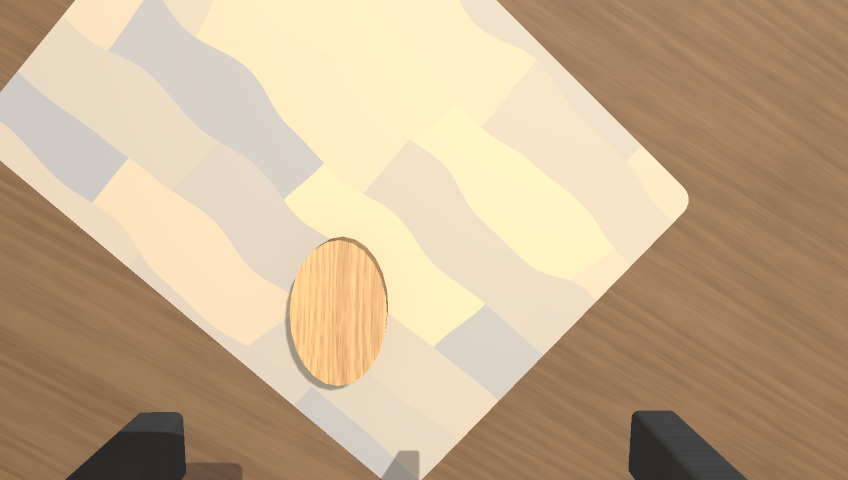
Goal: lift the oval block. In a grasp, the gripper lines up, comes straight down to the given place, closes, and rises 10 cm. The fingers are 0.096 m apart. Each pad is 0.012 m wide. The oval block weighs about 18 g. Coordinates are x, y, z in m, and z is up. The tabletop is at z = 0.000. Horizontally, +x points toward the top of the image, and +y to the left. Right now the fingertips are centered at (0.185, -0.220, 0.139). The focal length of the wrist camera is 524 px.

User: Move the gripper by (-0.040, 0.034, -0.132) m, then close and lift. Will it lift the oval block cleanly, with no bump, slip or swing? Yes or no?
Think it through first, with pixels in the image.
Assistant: Open fingertips: (237, 379) and (440, 379)
Their height above the table: 0.007 m
Way in: clear.
The fingers overlap it by 0.006 m from their tips.
They meet a corner or a slope.
That's too steep for friction to hold.
Answer: No

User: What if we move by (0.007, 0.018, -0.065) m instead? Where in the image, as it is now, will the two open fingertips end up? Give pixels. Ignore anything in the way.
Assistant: (213, 323) and (499, 323)

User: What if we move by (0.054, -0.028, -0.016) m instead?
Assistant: (323, 188) and (731, 191)

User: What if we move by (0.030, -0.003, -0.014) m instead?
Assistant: (217, 294) and (626, 295)

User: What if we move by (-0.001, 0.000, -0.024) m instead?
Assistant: (225, 400) and (591, 399)
